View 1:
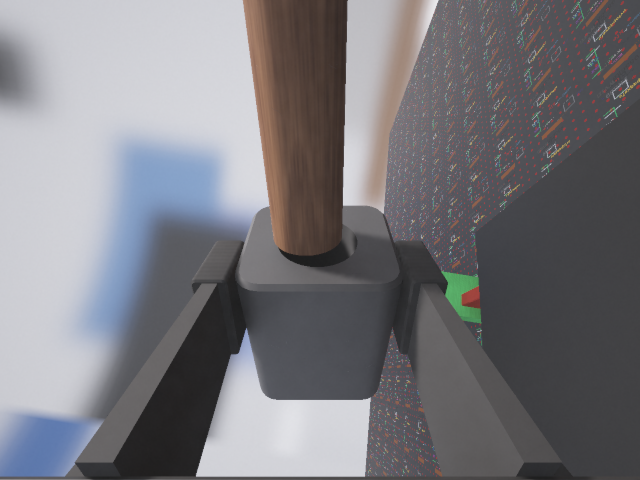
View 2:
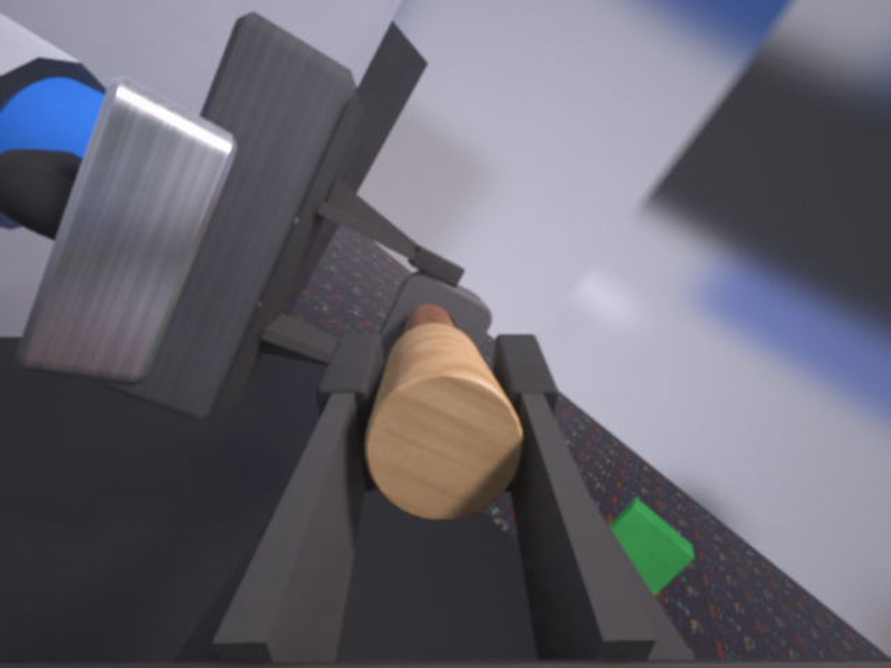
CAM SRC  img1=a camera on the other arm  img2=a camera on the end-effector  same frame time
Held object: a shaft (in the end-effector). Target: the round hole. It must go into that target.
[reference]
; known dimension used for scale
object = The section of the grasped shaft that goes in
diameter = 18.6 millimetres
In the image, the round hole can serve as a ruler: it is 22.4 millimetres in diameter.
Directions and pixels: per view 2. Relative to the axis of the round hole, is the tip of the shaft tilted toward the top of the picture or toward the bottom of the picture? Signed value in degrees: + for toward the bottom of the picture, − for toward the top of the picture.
0

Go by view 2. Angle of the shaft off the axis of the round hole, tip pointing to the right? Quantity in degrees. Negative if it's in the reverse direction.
-3

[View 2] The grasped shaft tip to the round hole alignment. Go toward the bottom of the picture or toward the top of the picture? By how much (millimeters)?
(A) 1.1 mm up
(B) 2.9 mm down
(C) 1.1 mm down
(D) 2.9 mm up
B

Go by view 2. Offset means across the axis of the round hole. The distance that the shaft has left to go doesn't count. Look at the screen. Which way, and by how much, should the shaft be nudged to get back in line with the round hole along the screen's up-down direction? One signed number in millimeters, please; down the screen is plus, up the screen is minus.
+2.9 mm

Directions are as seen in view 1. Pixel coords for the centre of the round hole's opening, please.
[317, 240]

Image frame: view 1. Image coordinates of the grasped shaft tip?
[307, 234]

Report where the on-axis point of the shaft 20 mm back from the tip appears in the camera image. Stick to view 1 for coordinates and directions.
[304, 164]

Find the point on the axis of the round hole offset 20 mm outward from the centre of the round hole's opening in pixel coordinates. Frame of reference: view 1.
[317, 174]

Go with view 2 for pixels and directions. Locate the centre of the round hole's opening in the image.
[429, 333]

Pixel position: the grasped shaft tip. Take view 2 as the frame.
[428, 327]

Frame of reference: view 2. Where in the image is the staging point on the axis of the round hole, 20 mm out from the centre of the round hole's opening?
[427, 343]

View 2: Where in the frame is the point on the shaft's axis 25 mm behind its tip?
[430, 340]

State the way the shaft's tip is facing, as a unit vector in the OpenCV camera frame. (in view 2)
[-0.06, -0.18, 0.98]

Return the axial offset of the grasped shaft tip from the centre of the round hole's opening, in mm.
2.9

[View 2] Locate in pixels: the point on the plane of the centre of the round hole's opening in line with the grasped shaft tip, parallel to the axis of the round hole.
[428, 326]

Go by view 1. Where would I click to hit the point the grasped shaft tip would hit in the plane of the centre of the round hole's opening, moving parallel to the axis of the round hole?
[308, 243]

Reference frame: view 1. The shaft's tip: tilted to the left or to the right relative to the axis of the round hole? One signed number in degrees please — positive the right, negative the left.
1
